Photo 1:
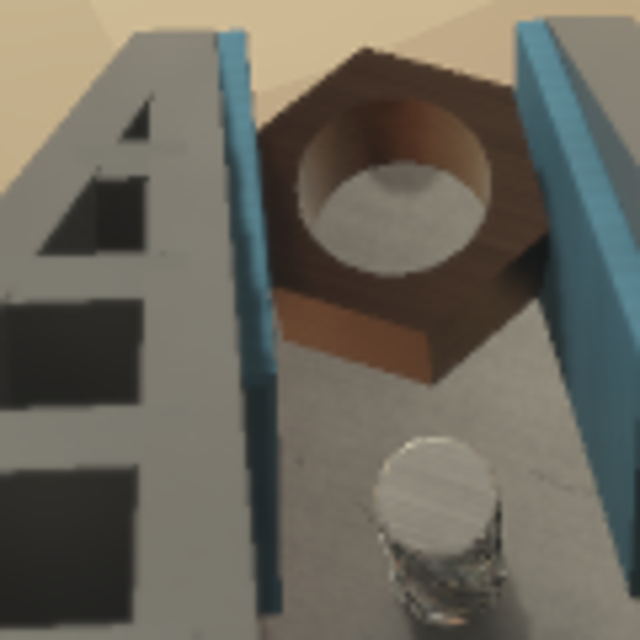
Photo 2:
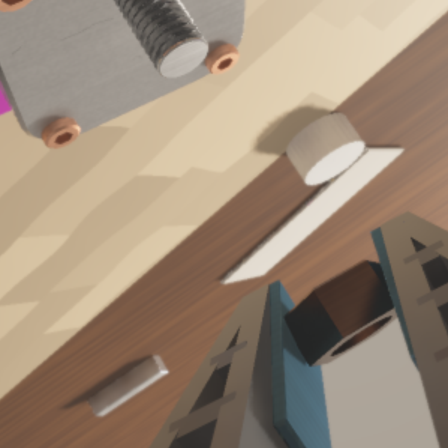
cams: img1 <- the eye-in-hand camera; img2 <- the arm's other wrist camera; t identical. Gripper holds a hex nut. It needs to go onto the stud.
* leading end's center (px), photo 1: (402, 245)
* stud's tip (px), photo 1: (437, 495)
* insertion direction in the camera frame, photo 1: [0.10, 0.54, 0.84]
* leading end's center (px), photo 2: (331, 289)
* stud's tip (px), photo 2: (184, 59)
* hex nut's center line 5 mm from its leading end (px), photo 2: (353, 323)
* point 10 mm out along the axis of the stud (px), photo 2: (220, 117)
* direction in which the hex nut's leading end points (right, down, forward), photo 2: [-0.52, -0.81, 0.28]
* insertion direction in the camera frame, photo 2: [-0.53, -0.80, 0.28]
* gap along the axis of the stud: 37.3 mm
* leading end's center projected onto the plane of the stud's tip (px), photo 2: (184, 60)
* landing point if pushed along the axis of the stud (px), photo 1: (437, 492)

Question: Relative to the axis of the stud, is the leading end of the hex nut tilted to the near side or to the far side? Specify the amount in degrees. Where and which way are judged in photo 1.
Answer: 0.0°
